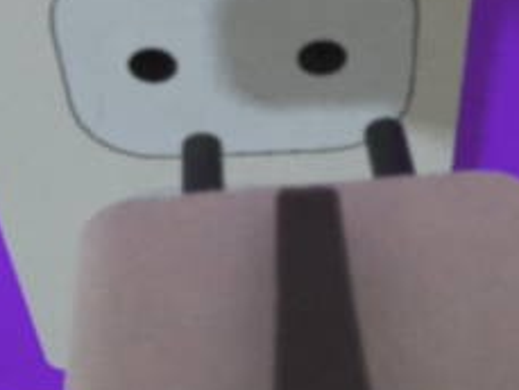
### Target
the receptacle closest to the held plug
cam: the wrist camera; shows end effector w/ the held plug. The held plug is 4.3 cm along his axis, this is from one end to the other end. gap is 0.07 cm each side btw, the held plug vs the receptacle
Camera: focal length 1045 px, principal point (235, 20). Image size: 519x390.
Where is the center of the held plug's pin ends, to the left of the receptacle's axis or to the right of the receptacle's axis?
Right

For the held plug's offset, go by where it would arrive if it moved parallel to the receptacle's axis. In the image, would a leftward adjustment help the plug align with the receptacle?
Yes

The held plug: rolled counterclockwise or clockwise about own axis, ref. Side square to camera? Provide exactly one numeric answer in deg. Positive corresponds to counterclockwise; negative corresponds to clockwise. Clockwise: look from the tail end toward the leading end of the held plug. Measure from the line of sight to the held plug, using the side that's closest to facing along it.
-4

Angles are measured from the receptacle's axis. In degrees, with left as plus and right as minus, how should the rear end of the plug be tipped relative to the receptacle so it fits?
+3°

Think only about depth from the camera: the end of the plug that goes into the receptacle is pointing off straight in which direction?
Away from the camera

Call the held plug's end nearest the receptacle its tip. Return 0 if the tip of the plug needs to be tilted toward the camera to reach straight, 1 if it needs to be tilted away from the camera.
0
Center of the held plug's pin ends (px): (292, 136)
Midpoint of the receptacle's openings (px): (237, 62)
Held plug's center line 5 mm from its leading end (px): (297, 170)
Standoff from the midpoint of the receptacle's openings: 10.9 mm
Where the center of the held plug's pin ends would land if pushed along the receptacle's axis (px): (288, 63)
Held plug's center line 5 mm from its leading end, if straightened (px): (294, 174)
